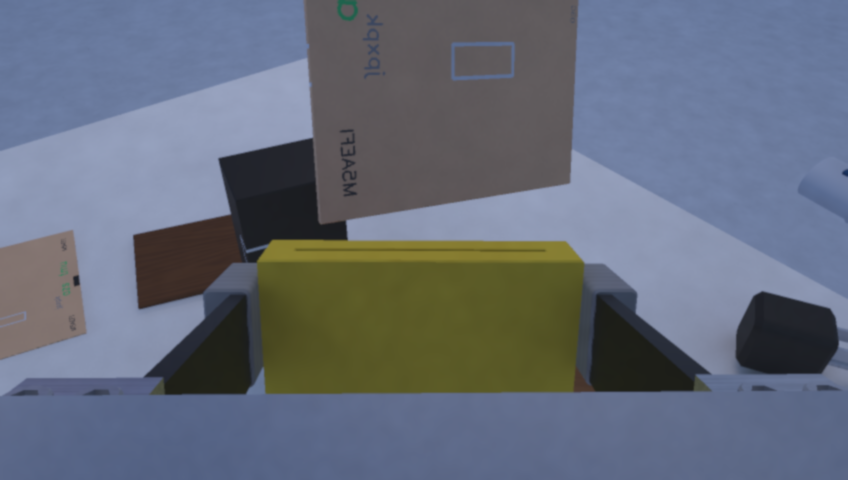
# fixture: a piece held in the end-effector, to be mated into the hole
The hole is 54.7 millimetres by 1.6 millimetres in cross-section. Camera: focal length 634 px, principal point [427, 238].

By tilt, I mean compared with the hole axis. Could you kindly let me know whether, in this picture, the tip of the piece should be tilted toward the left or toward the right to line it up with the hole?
The tip should be tilted toward the left.
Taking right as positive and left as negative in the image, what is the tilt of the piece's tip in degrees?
2°
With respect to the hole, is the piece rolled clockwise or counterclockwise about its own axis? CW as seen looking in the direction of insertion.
counterclockwise
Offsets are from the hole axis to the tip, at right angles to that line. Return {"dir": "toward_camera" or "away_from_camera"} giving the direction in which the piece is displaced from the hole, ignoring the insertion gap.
{"dir": "toward_camera"}
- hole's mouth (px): [421, 249]
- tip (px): [459, 201]
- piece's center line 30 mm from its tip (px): [458, 27]
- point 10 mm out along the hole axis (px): [421, 205]
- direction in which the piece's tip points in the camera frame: [0.02, 0.96, 0.28]
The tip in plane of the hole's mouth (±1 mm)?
no
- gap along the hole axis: 15.5 mm
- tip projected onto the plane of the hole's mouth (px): [456, 281]
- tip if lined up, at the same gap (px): [422, 179]
